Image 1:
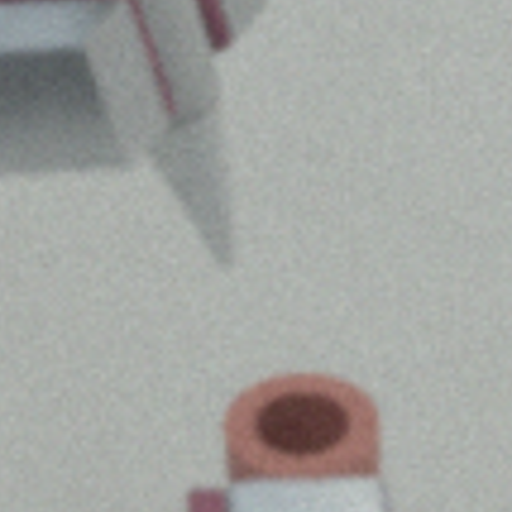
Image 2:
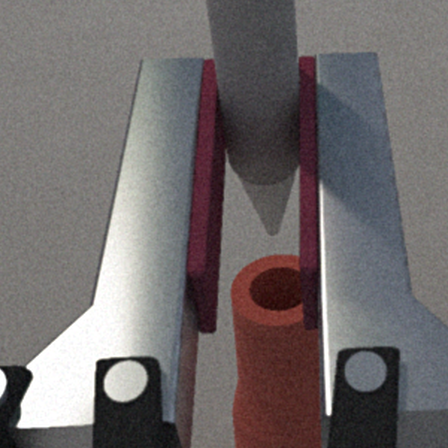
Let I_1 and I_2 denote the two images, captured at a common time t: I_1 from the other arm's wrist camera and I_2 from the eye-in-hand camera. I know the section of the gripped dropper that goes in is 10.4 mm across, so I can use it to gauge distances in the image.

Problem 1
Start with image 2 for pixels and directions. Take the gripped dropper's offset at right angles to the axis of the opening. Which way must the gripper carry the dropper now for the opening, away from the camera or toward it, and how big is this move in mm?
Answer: Away from the camera, 8.0 mm.

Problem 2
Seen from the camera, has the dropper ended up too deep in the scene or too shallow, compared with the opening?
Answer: Too shallow

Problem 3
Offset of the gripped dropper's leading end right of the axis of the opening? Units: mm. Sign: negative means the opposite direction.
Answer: -0.6

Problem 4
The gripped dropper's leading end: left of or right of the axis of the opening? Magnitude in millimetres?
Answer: 0.6 mm left

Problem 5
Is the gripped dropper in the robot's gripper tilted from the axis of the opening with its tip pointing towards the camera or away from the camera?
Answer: away

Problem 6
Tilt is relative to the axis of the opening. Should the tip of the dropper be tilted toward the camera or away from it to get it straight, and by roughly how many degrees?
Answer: Toward the camera, 16°

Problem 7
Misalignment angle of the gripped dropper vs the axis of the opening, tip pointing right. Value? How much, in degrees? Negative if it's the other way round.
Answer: 1
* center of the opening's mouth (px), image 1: (301, 423)
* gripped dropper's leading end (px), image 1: (228, 262)
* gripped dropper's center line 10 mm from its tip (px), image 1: (201, 186)
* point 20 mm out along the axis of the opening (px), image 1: (295, 285)
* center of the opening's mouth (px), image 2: (279, 288)
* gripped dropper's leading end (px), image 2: (273, 230)
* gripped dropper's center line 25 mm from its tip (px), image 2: (264, 136)
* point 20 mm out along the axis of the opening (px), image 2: (274, 202)
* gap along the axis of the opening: 20.8 mm
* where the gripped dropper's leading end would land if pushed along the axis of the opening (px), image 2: (278, 321)
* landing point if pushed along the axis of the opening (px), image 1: (237, 405)
